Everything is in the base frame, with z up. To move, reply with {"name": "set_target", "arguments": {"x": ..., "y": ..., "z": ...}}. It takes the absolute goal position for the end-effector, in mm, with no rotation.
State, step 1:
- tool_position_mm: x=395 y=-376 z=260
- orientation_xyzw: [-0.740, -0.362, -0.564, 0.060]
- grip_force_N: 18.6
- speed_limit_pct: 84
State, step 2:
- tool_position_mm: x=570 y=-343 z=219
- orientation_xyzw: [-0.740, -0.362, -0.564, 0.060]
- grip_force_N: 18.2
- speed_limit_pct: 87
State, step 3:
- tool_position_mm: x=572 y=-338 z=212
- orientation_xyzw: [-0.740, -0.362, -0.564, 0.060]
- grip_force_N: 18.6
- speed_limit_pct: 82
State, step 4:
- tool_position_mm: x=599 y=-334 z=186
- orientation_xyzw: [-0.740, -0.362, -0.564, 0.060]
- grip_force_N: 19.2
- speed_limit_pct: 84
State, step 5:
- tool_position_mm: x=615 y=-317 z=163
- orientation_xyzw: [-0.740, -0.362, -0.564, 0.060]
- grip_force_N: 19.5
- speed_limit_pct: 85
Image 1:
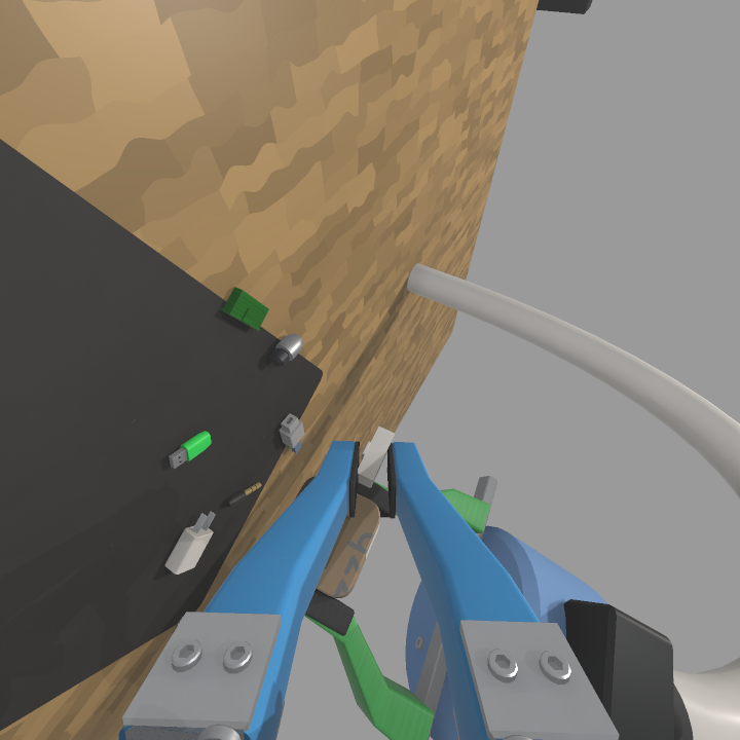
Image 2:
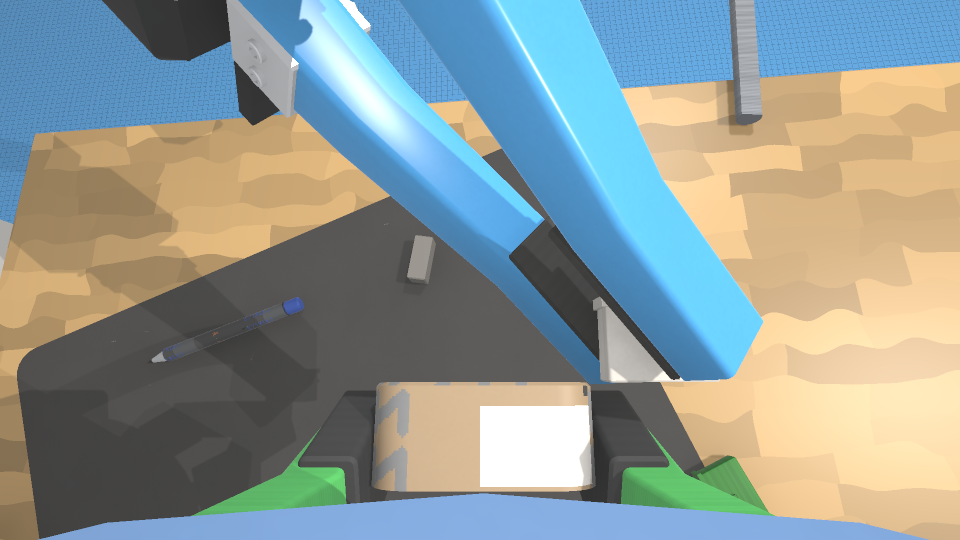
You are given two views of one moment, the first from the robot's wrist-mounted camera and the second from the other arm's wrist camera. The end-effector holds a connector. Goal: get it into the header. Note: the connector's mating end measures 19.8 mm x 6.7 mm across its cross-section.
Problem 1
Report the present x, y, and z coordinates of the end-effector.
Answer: x=615 y=-317 z=163

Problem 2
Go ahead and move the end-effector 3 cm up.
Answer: {"name": "set_target", "arguments": {"x": 615, "y": -317, "z": 193}}

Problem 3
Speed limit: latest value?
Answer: 85%

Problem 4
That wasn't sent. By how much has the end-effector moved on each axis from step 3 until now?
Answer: x=43 y=21 z=-49
